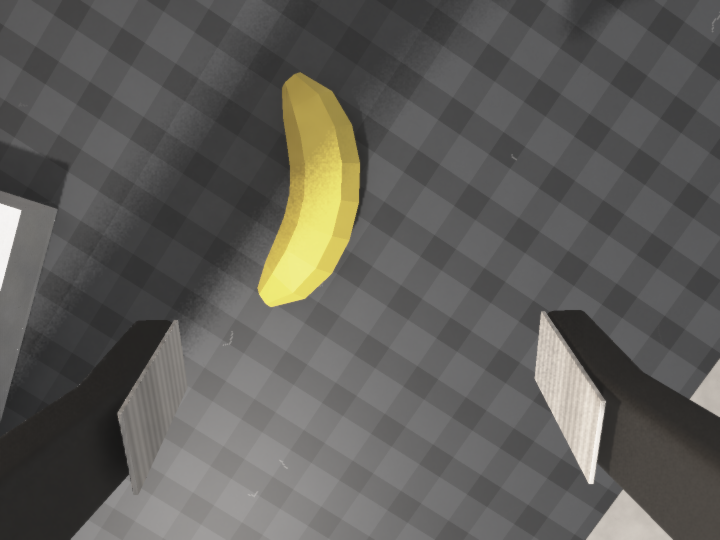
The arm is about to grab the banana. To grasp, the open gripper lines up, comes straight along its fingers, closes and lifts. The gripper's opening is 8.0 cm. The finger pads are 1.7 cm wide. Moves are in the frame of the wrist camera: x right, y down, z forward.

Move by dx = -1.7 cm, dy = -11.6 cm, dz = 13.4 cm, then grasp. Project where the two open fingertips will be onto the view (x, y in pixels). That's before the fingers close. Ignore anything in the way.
(231, 51) and (411, 46)

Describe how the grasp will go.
The fingers miss it, and close on air.
